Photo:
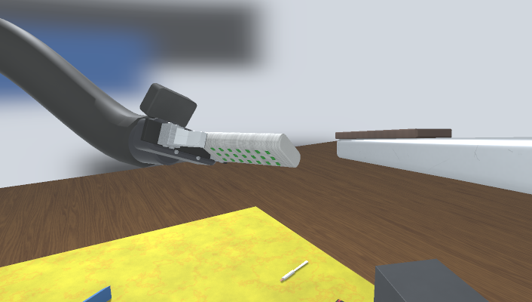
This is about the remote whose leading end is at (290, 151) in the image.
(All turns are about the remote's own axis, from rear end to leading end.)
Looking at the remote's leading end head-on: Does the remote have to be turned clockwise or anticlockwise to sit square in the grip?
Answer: anticlockwise
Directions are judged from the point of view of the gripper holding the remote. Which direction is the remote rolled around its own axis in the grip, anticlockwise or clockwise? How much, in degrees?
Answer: 19° anticlockwise
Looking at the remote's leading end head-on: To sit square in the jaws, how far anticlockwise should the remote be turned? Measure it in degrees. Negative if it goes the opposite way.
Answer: 19
